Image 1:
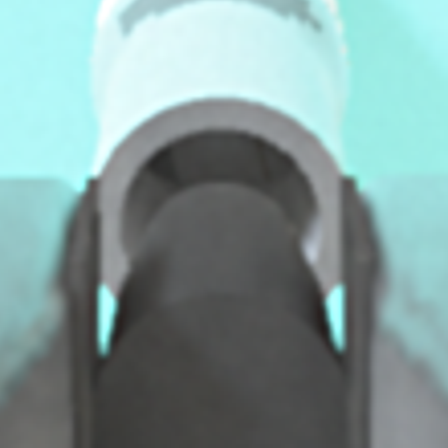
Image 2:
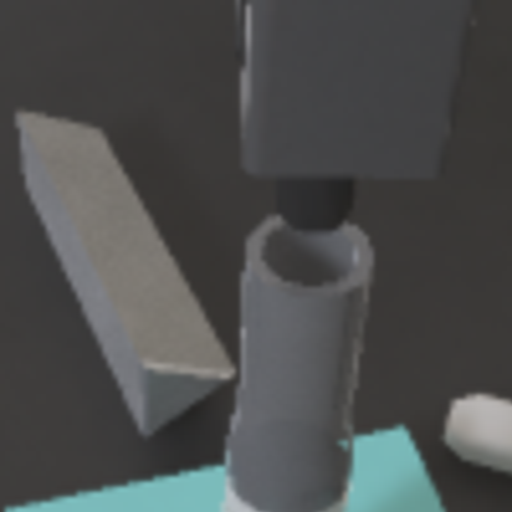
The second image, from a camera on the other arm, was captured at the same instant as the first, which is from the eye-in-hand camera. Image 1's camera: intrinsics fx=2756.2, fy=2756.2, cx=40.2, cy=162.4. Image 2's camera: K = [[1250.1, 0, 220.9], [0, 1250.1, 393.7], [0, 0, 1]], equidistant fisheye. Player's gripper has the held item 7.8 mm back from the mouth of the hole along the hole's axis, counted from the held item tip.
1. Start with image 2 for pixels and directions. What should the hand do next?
It's lined up and straight, so push it straight in.
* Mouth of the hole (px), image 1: (220, 226)
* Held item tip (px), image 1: (220, 260)
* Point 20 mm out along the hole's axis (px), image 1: (220, 319)
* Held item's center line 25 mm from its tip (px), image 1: (220, 393)
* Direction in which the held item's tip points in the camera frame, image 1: [0.06, -0.25, 0.97]
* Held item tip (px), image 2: (313, 208)
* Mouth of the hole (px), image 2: (309, 252)
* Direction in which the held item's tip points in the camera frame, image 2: [-0.02, 0.65, 0.76]
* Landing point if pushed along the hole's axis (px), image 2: (309, 252)
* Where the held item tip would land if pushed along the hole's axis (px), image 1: (220, 225)
